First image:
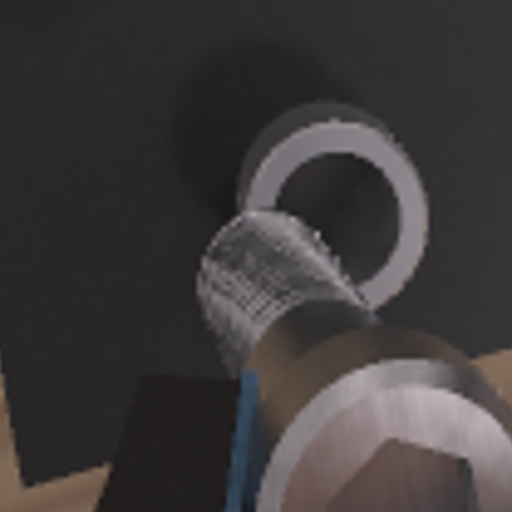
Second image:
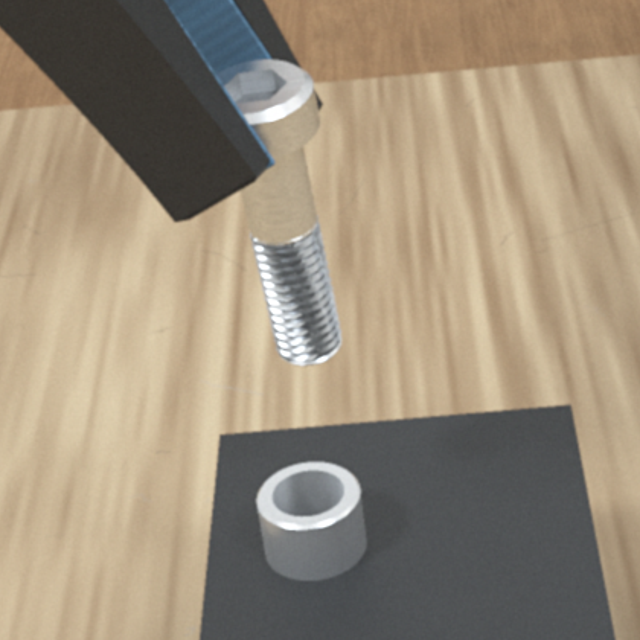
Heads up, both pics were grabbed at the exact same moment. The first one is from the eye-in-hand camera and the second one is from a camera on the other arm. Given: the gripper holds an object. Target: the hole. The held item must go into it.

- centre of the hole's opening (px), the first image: (337, 220)
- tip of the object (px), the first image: (263, 277)
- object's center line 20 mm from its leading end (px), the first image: (315, 367)
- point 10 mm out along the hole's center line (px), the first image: (349, 248)
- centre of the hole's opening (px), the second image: (308, 493)
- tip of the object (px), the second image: (310, 346)
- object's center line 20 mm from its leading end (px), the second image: (286, 237)
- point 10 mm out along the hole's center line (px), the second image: (300, 441)
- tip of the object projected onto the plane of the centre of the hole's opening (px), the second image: (325, 461)
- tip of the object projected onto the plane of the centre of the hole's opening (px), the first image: (246, 211)
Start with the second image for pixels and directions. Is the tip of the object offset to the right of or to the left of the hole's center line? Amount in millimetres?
3.3 mm right
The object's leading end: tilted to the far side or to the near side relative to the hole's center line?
far side
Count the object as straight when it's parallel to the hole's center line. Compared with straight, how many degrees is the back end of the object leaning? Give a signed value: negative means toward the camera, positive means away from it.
-5°
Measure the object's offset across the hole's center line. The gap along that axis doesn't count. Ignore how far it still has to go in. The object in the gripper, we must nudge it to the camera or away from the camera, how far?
To the camera, 7.0 mm.
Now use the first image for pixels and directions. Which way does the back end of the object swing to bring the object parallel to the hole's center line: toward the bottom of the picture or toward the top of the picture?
up
